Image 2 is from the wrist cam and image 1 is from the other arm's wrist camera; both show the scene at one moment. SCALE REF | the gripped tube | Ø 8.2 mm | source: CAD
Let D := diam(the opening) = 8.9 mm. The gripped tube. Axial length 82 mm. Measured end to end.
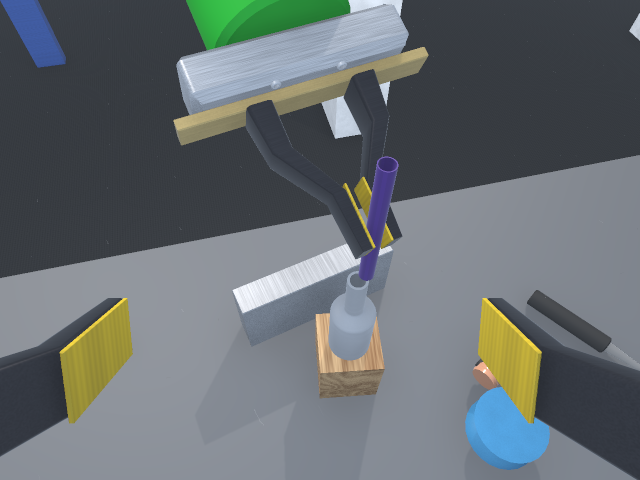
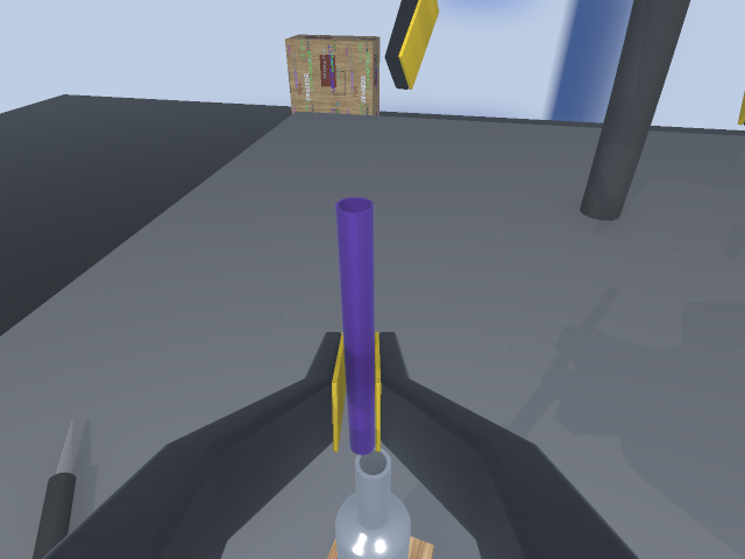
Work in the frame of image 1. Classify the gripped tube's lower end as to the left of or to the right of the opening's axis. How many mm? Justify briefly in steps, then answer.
Tip at (366, 274), opening at (358, 280)
Gap along the axis ≈ 7.2 mm
Pushed straight in, it lands at (365, 280)
Its miss has a component of 7.1 px to the right
Scale that way ≈ 1.87 px/mm
Offset = 7.1 / 1.87 = 3.8 mm
Final answer: Right, 3.8 mm

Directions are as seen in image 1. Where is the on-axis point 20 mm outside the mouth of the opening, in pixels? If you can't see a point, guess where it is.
(360, 260)

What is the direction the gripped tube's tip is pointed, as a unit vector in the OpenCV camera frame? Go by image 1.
[-0.01, 0.56, 0.83]

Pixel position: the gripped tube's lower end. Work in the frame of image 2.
(362, 443)

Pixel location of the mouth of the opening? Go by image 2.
(373, 462)

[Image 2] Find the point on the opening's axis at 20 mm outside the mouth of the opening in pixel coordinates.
(373, 422)

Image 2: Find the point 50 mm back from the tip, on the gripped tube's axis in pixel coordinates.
(358, 321)

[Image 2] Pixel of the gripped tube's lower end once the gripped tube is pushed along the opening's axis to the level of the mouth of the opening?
(362, 457)

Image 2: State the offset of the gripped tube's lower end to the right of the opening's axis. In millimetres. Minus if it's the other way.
-3.3

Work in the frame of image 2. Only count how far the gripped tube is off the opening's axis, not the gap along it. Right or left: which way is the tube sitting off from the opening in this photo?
left

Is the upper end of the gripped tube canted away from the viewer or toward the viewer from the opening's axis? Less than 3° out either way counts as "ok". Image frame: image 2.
ok
